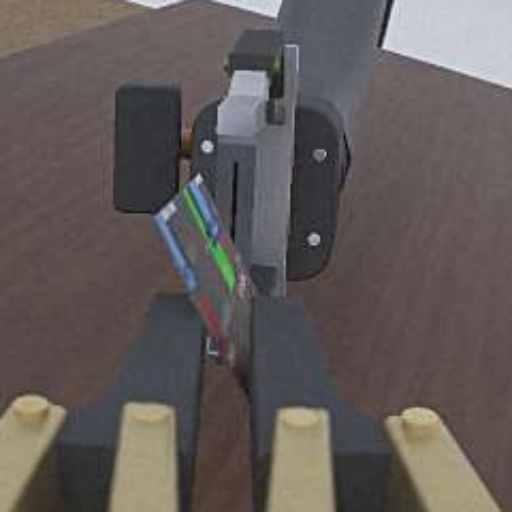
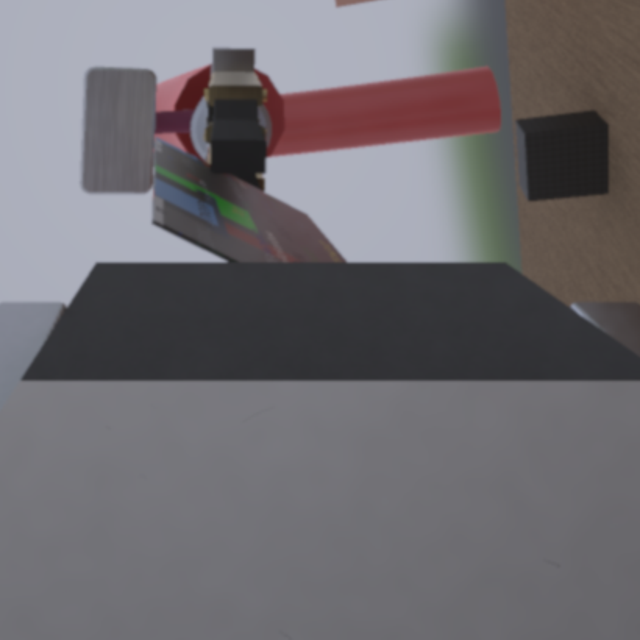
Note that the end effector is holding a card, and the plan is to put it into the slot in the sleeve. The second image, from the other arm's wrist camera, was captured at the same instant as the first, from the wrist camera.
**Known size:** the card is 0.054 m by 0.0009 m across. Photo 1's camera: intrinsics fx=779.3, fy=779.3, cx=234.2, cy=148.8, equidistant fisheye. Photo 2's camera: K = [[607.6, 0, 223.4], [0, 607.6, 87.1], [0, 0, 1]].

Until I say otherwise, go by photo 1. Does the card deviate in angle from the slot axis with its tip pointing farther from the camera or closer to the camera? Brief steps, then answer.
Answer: Tip at [240, 261]
50 mm back along its center line: [232, 305]
If it were straight, that would be at [241, 329]
The difference has a component of 22.9 px closer to the camera
At about 4.22 px/mm, that's 22.9 / 4.22 = 5.4 mm
Its rear end leans asin(5.4 / 50) = 6° that way, so its tip points farther from the camera
Answer: farther
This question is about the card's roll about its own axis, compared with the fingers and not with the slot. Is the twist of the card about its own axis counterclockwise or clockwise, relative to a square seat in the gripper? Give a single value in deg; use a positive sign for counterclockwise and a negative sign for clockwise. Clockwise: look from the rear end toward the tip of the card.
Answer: 27
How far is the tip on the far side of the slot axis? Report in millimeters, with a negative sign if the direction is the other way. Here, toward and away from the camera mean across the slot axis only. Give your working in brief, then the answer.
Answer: Photo 1: tip at [240, 261], slot at [232, 252]
Photo 2: tip at [292, 291], slot at [300, 296]
Let g be the gap along the axis, d the offset away from photo 1's camera, and s the offset to the right in photo 1
s ≈ 2.4 mm
In photo 1 it looks 2.4 mm out along the axis: 0.29 g + 0.96 d - 0.02 s = 2.4
In photo 2 it looks 1.2 mm out along the axis: 0.38 g - 0.33 d - 0.87 s = 1.2
Solving: g = 8.6 mm, d = -0.1 mm
Answer: -0.1
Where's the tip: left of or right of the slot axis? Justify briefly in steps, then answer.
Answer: Tip at [240, 261], slot at [232, 252]
Gap along the axis ≈ 8.6 mm
Pushed straight in, it lands at [240, 252]
Its miss has a component of 8.3 px right
Scale that way ≈ 3.43 px/mm
Offset = 8.3 / 3.43 = 2.4 mm
Answer: right
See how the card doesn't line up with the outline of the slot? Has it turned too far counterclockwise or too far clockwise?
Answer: counterclockwise
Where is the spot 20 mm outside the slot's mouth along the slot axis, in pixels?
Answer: [231, 274]
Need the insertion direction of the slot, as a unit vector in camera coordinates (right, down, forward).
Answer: [0.00, -0.16, 0.99]
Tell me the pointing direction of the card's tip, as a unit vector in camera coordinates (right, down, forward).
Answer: [0.04, -0.05, 1.00]
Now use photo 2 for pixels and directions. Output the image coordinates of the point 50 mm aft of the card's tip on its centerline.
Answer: [249, 209]
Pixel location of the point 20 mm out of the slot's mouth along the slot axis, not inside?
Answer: [287, 256]
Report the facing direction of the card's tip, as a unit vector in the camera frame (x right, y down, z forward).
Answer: [0.11, 0.08, -0.99]
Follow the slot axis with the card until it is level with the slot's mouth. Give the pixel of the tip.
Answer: [299, 311]
